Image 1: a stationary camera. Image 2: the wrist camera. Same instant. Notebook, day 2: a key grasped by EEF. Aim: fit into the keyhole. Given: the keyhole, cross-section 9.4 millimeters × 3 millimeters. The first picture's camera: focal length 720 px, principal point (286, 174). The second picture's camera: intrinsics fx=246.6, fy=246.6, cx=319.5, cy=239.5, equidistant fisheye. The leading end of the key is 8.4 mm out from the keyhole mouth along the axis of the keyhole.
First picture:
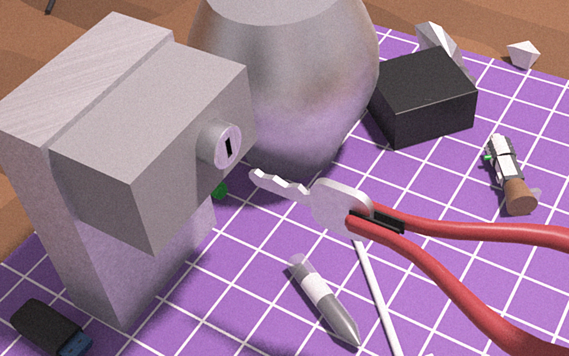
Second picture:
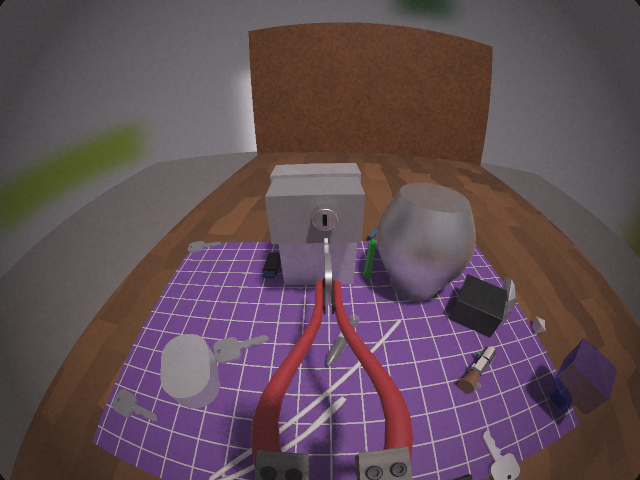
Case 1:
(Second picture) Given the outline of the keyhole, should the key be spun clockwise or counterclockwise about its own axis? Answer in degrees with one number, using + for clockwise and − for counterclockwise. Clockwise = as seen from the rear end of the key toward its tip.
-1
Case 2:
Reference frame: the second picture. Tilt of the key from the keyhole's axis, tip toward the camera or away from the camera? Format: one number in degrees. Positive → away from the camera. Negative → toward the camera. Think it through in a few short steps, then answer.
If it were straight, the key would be seen about 33° from end-on
It's seen about 34° from end-on
Its rear end leans 34 - 33 = 1° away from the camera, so its tip points toward the camera
=> -1
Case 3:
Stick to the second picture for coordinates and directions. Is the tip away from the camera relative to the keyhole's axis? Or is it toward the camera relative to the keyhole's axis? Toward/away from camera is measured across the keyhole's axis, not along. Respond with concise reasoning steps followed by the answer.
The second picture: tip at (325, 239), keyhole at (324, 220)
The first picture: tip at (250, 173), keyhole at (228, 147)
Let g be the gap along the axis, d the offset away from the second picture's camera, and s the offset to the right in the second picture
s ≈ 0.2 mm
In the second picture it looks 13.7 mm out along the axis: 0.48 g + 0.88 d = 13.7
In the first picture it looks 11.7 mm out along the axis: 0.87 g + 0.39 d + 0.29 s = 11.7
Solving: g = 8.5 mm, d = 10.9 mm
=> Away
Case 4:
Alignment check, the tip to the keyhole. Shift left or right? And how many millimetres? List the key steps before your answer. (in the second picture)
Tip at (325, 239), keyhole at (324, 220)
Gap along the axis ≈ 8.4 mm
Pushed straight in, it lands at (325, 233)
Its miss has a component of 0.3 px right
Scale that way ≈ 1.38 px/mm
Offset = 0.3 / 1.38 = 0.2 mm
=> Left, 0.2 mm
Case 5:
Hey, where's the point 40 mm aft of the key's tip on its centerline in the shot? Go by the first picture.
(339, 209)
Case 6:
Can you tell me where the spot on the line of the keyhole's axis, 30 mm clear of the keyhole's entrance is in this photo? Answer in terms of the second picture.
(325, 244)
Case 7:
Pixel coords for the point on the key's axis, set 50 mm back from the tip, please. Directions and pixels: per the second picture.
(328, 290)
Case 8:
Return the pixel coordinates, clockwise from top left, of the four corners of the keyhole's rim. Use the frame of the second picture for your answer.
(322, 214), (326, 214), (326, 226), (322, 226)
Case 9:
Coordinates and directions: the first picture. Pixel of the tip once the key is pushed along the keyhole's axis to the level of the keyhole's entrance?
(233, 166)
